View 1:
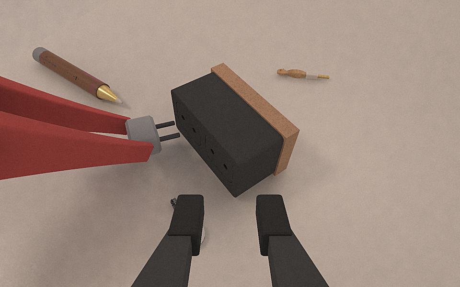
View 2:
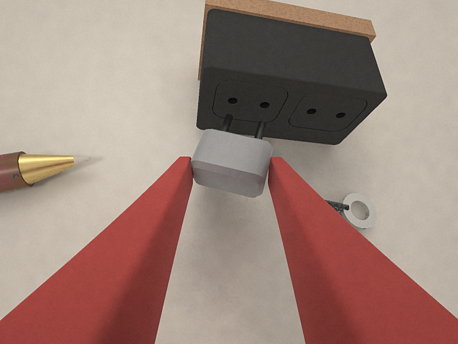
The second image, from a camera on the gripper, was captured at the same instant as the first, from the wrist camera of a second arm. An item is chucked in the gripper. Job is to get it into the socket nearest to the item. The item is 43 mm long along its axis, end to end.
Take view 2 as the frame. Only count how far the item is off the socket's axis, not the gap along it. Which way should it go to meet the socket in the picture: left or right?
Right
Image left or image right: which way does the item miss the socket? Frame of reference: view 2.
Image left
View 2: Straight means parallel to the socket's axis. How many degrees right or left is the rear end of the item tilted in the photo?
14° left.
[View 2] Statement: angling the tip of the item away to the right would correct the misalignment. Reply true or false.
false
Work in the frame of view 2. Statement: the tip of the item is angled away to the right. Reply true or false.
true
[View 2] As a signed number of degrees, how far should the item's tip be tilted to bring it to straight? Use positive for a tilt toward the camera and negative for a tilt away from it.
+6°
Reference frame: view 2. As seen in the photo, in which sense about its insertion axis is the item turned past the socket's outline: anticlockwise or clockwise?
anticlockwise
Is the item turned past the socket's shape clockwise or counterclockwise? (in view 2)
counterclockwise
